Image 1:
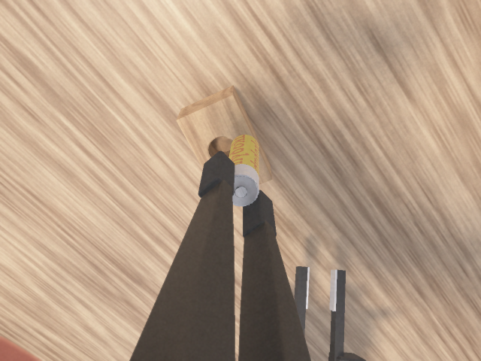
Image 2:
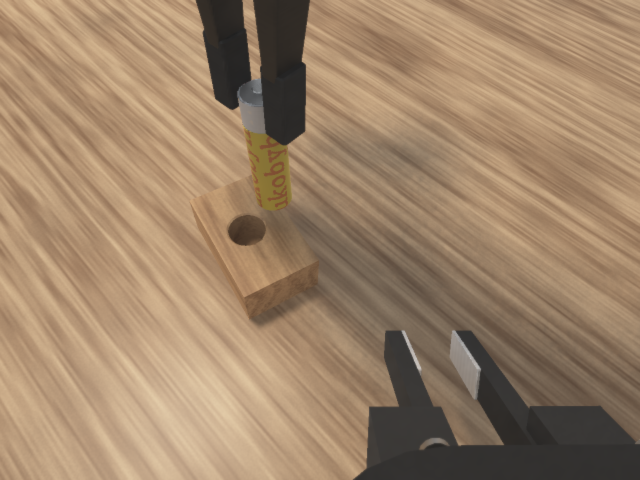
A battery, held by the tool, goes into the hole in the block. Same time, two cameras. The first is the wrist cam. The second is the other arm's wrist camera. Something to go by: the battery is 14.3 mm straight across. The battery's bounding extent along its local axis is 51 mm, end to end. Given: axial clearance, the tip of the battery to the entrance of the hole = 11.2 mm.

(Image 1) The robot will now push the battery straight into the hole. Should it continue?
Not yet. Tilt the battery's tail end 2.3 deg right and 2.7 deg to the far side, pivoting on its leading end. Shift the battery 12 mm left and 7 mm to the far side. Then guide it straight in.
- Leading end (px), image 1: x=244, y=147
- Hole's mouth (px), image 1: x=222, y=150
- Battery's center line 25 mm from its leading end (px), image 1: x=243, y=166
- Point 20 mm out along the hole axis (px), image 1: x=220, y=166
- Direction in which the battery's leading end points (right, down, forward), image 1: [0.04, -0.42, 0.91]
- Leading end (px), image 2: x=274, y=197
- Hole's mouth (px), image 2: x=246, y=229
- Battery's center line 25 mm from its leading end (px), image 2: x=267, y=150
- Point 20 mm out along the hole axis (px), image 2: x=241, y=198
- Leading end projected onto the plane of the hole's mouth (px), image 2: x=275, y=214
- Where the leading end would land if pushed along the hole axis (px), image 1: x=244, y=139
